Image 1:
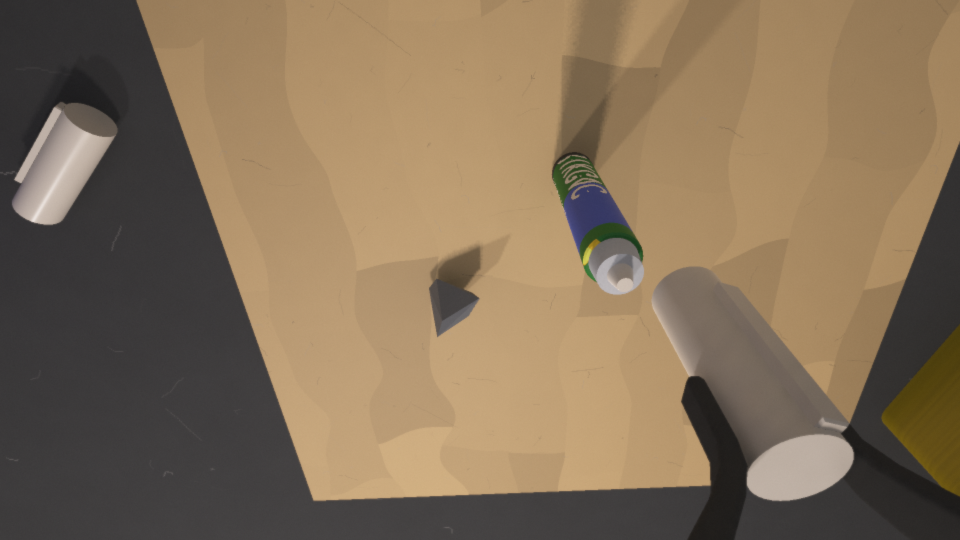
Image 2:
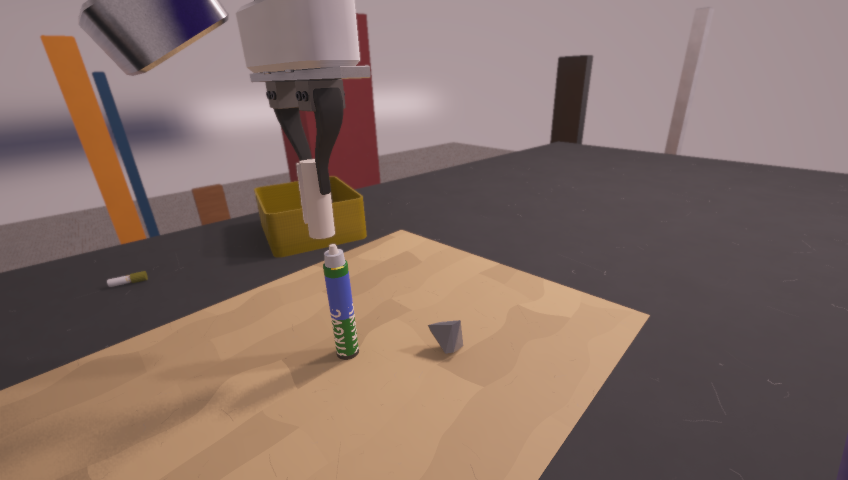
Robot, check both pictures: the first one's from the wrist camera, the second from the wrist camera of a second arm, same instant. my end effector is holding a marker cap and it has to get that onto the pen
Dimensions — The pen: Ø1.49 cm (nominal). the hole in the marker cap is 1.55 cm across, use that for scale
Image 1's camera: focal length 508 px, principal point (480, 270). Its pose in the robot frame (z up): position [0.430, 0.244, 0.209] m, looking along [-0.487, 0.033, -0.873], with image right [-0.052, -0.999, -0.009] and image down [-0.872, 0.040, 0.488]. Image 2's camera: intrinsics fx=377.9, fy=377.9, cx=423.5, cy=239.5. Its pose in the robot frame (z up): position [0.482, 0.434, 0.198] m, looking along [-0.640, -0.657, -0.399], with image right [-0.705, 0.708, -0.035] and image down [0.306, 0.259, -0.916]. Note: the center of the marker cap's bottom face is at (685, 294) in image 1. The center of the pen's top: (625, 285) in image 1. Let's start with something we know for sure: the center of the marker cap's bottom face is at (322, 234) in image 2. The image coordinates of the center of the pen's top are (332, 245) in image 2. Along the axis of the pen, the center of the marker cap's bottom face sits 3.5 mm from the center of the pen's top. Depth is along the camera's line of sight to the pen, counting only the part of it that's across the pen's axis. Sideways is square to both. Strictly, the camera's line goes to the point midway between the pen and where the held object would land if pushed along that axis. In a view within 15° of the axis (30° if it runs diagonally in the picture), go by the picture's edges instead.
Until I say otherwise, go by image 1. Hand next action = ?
Swing the marker cap's rear end 4° to the near side, pivoting on its leading end. Shift the marker cap 12.7 mm left and 9.2 mm to the near side. Then guide it straight on.

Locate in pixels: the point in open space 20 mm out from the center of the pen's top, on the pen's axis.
(644, 327)

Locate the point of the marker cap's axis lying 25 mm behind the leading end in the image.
(726, 357)

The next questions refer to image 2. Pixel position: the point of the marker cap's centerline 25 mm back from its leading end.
(318, 202)

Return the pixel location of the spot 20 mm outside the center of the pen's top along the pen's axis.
(328, 219)

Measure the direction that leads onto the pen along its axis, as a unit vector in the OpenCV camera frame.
[0.04, 0.92, 0.40]

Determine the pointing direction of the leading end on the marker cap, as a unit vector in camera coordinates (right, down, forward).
[0.02, 0.94, 0.34]

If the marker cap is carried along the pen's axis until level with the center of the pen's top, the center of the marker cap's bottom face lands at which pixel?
(323, 239)

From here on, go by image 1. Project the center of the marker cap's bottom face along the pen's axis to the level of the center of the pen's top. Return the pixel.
(681, 288)
